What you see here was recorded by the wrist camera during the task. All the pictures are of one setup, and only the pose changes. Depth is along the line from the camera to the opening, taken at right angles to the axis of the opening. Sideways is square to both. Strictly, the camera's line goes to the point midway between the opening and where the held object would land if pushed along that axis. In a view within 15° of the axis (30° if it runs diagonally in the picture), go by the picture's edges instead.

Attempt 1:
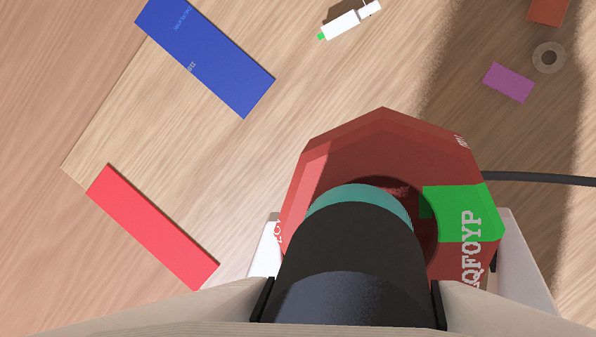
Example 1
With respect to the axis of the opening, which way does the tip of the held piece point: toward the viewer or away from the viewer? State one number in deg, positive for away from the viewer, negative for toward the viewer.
-1

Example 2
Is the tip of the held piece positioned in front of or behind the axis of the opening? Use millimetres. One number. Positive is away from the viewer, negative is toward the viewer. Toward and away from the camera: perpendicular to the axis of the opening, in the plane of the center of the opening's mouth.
+0.6

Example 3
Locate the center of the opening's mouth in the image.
(377, 234)

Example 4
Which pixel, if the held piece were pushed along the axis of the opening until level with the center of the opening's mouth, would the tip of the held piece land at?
(357, 234)

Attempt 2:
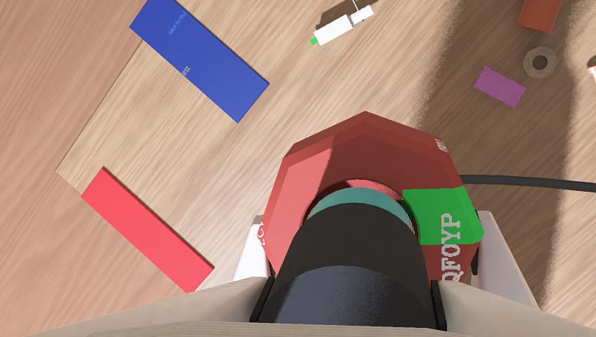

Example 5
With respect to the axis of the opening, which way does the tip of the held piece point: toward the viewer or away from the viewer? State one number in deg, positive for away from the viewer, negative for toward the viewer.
0

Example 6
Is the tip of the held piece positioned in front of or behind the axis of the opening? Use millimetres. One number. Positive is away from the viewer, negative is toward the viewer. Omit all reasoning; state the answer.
0.0

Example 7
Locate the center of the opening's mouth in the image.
(358, 236)

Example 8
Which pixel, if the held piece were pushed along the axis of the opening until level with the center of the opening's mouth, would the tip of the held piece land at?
(358, 236)

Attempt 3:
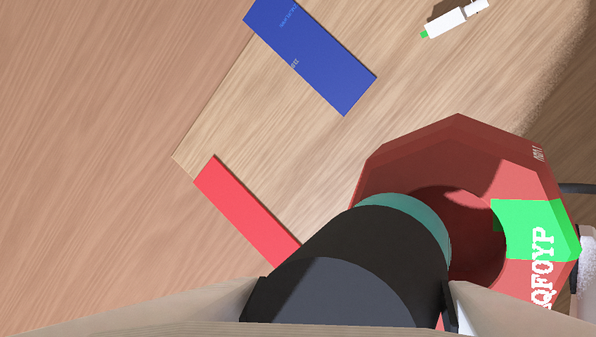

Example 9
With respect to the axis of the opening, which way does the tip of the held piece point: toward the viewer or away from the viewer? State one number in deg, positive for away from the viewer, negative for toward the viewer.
+2

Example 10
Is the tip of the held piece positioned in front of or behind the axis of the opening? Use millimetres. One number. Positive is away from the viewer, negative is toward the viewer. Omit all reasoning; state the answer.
+4.8

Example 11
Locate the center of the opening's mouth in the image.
(441, 245)

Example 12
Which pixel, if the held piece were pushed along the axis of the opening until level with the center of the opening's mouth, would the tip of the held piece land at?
(395, 244)

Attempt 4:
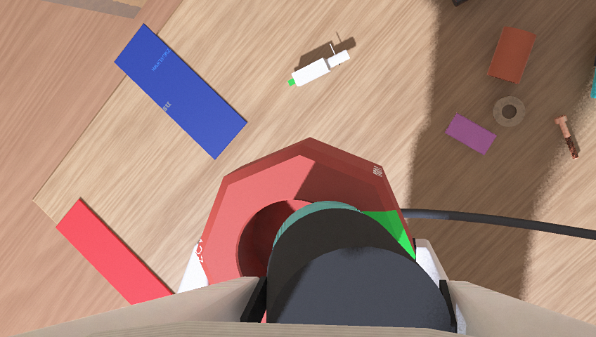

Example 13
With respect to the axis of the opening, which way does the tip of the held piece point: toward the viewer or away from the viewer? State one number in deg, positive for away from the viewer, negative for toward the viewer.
+6

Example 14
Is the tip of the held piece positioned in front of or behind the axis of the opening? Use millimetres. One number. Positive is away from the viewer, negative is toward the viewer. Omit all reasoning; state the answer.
-5.0

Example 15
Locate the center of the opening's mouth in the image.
(293, 256)

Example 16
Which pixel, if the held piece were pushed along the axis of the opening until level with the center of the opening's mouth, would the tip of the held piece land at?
(328, 251)

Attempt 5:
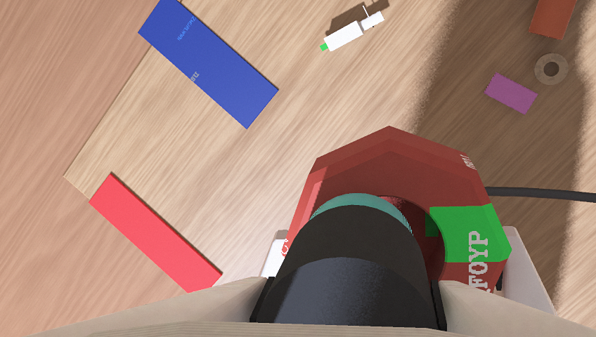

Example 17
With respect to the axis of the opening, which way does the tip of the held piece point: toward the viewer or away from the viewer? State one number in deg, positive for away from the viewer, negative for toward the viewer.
+3

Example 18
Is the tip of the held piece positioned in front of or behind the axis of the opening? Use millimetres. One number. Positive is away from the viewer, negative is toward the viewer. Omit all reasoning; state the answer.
-2.0

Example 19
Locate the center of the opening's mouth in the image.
(384, 254)

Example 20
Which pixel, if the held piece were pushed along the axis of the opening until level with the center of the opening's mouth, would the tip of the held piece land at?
(358, 244)

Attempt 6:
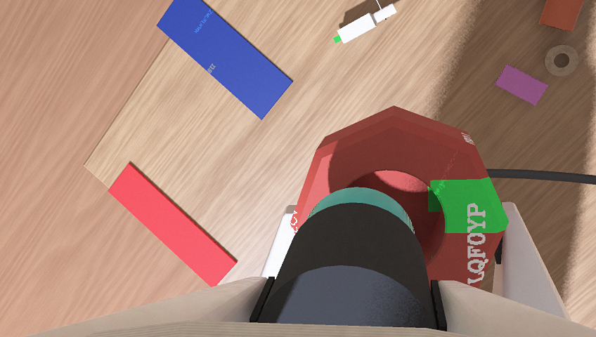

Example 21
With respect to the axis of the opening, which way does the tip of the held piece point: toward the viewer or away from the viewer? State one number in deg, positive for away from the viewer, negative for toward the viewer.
0

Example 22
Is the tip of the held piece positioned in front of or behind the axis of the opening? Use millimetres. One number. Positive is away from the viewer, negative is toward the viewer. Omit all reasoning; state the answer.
+1.2

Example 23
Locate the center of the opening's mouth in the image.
(387, 225)

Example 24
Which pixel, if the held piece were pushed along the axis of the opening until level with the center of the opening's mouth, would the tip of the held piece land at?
(361, 225)

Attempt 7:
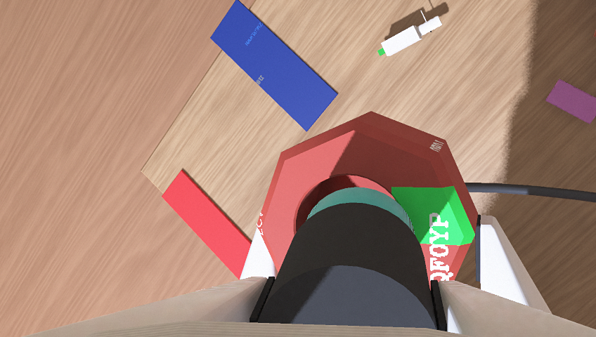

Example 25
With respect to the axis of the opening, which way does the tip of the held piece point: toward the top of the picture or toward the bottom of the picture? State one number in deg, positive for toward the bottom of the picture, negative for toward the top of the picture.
-2

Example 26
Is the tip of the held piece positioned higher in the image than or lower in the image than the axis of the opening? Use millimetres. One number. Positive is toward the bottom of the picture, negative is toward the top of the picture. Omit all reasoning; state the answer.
+0.3

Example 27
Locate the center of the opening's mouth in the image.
(349, 231)

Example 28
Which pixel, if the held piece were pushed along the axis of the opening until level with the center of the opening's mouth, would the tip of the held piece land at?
(362, 233)

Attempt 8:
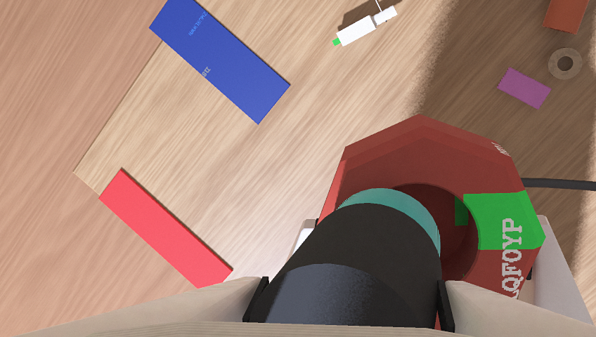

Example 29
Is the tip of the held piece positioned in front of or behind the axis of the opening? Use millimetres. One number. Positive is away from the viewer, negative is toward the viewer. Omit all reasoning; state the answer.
-1.5

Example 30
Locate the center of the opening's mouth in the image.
(417, 241)

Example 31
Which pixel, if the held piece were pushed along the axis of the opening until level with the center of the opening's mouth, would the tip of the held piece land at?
(383, 238)
